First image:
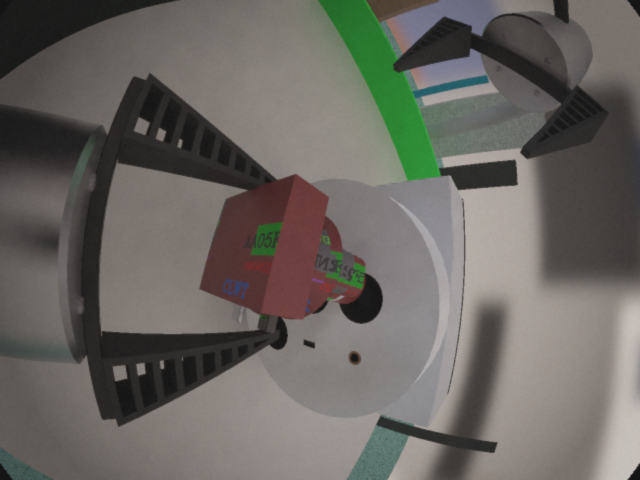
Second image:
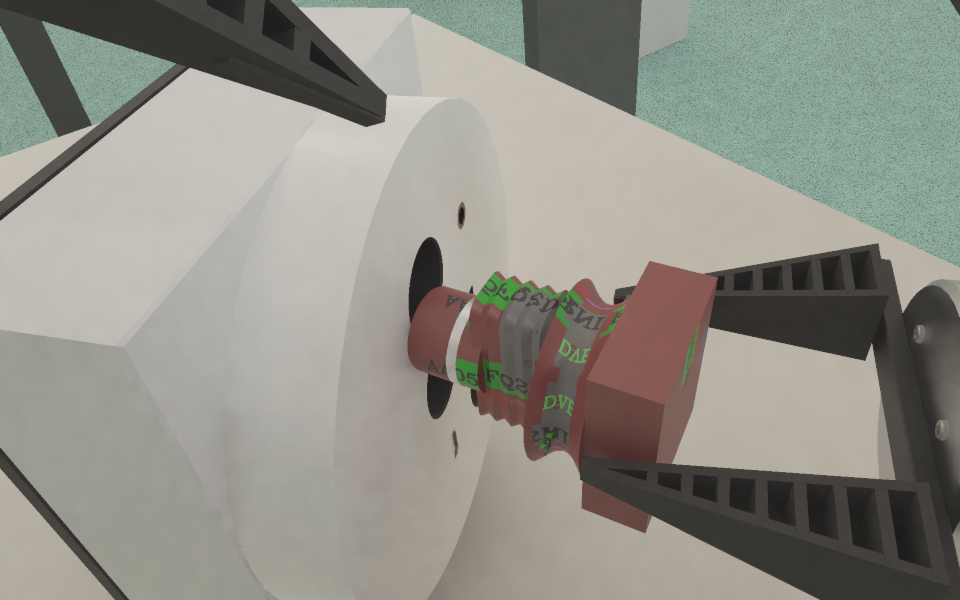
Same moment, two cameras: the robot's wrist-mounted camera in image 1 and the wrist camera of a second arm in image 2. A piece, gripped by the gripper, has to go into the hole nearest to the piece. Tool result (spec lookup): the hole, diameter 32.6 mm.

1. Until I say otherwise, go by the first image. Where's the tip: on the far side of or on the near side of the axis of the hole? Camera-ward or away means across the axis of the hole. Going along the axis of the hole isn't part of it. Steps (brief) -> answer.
The first image: tip at (347, 282), hole at (359, 298)
The second image: tip at (429, 327), hole at (426, 287)
Let g be the gap along the axis, d the offset away from the first image's camera, and s the offset downward in the first image
s ≈ -11.3 mm
In the first image it looks 6.5 mm out along the axis: 0.52 g + 0.85 d + 0.06 s = 6.5
In the second image it looks 2.4 mm out along the axis: 0.95 g + 0.25 d + 0.2 s = 2.4
Solving: g = 3.2 mm, d = 6.5 mm
So: Far side
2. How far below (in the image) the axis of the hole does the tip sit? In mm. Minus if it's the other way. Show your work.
Tip at (347, 282), hole at (359, 298)
Gap along the axis ≈ 3.1 mm
Pushed straight in, it lands at (349, 282)
Its miss has a component of 16.9 px toward the top of the picture
Scale that way ≈ 1.5 px/mm
Offset = 16.9 / 1.5 = 11.3 mm
So: -11.3
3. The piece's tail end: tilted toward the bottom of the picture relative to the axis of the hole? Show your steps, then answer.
Tip at (347, 282)
50 mm back along its center line: (292, 262)
If it were straight, that would be at (291, 283)
The difference has a component of 21.0 px toward the top of the picture
At about 1.95 px/mm, that's 21.0 / 1.95 = 10.8 mm
Its tail end leans asin(10.8 / 50) = 12° that way, so its tip points toward the bottom of the picture
So: No
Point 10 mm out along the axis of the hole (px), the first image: (351, 299)
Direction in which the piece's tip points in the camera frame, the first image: [0.64, 0.33, 0.70]
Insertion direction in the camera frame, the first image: [0.65, 0.12, 0.75]
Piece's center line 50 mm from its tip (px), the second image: (571, 372)
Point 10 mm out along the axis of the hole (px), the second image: (455, 291)
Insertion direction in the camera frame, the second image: [-0.96, -0.11, 0.25]
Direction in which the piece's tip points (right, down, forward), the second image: [-0.89, -0.26, 0.38]
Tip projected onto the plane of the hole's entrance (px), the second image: (421, 326)
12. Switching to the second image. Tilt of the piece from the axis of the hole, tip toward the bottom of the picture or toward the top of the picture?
Up
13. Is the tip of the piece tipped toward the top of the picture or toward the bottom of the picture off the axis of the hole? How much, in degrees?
Up, 9 degrees
